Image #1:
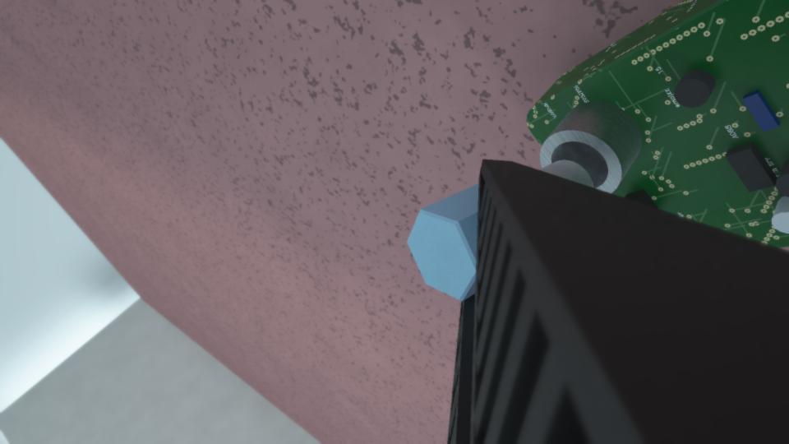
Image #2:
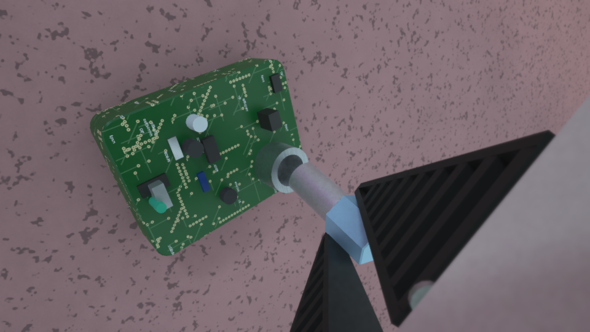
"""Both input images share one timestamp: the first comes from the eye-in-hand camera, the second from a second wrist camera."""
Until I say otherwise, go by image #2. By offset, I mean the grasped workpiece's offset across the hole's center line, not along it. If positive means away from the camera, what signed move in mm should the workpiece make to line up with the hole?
+0.9 mm
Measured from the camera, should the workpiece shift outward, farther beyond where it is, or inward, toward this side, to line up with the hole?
Outward
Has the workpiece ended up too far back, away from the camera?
No
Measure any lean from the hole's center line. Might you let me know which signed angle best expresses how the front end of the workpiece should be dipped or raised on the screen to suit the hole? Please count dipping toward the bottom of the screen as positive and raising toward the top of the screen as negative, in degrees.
+16°
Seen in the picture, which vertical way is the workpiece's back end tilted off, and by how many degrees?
Down, 16°
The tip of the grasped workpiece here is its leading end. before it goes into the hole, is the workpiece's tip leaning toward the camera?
yes
